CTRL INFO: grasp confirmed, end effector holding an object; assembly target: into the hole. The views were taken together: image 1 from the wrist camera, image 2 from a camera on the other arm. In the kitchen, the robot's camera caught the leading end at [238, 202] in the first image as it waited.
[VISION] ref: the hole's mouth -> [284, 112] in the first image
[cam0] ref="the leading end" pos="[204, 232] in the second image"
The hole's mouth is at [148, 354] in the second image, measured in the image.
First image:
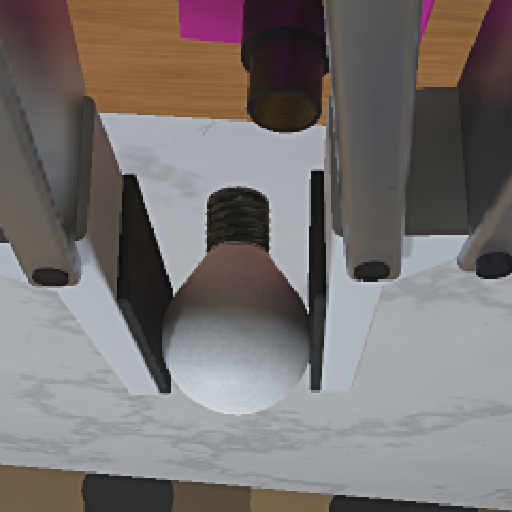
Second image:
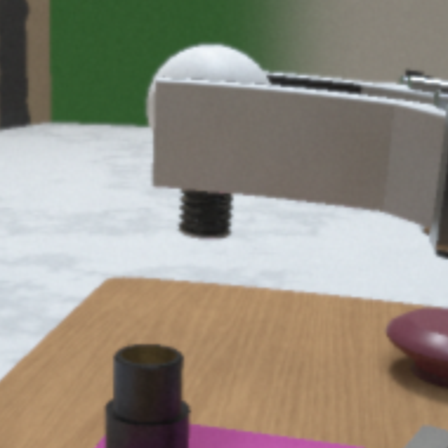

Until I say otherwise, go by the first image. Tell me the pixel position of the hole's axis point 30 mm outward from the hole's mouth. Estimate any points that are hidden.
[277, 244]
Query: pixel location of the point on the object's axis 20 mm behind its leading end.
[237, 299]
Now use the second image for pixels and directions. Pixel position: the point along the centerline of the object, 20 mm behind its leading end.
[209, 143]
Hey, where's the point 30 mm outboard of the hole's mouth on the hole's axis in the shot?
[150, 222]
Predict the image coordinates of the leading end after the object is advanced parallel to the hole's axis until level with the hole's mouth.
[200, 347]
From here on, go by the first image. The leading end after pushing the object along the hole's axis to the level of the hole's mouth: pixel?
[245, 78]
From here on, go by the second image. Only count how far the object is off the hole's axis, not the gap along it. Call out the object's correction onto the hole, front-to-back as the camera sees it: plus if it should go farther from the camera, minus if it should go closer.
-5.9 mm
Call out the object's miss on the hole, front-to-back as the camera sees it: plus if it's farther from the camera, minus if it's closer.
+5.9 mm
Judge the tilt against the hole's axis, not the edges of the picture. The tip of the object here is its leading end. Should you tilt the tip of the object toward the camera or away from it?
toward
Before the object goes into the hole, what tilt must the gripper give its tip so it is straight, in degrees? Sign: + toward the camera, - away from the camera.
+3°
